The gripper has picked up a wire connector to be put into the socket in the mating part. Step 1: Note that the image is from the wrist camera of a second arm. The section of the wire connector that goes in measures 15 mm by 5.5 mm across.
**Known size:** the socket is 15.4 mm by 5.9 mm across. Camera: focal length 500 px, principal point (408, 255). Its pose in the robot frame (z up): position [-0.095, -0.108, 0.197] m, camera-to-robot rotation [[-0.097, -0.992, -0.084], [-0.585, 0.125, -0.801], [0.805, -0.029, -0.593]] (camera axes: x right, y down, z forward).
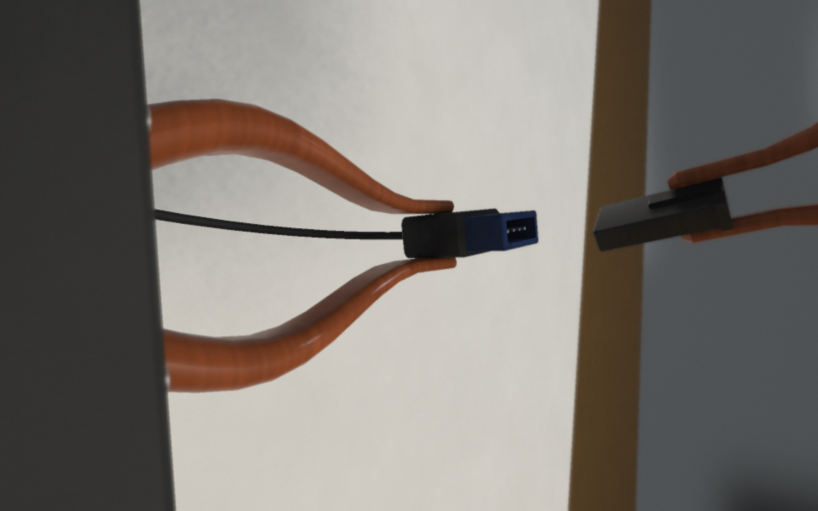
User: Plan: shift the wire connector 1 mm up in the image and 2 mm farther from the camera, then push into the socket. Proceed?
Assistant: No. That move goes the wrong way. Tilt the wire connector's back end 10° down in the image and 7° closer to the camera, pivoting on its tip. Roll it 22° clockwise, as seen from its back end. Move the wire connector 1 mm up in the image and 2 mm closer to the camera. Then guide it straight in.
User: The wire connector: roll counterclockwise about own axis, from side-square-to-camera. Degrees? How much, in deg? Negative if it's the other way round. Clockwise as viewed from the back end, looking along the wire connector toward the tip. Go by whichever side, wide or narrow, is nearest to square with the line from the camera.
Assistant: 23
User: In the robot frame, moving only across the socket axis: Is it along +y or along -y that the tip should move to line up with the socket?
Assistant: +y
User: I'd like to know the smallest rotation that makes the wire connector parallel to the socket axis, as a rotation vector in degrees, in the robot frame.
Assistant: [-8, -10, 1]
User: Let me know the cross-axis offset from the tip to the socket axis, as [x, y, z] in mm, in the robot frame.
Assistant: [1.0, 1.9, -0.2]
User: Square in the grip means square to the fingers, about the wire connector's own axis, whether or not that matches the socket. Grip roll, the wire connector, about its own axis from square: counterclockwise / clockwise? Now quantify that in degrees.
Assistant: counterclockwise, 22°
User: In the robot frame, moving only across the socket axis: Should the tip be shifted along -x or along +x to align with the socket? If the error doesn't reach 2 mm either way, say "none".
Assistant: none
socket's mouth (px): (521, 229)
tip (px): (599, 228)
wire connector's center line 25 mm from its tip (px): (719, 201)
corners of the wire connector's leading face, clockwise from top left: (600, 206), (606, 225), (599, 253), (592, 232)
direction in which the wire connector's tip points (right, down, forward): [-0.81, 0.20, 0.56]
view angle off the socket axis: 61°
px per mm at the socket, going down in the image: 3.8
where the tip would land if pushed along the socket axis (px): (525, 232)
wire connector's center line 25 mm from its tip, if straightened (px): (720, 222)
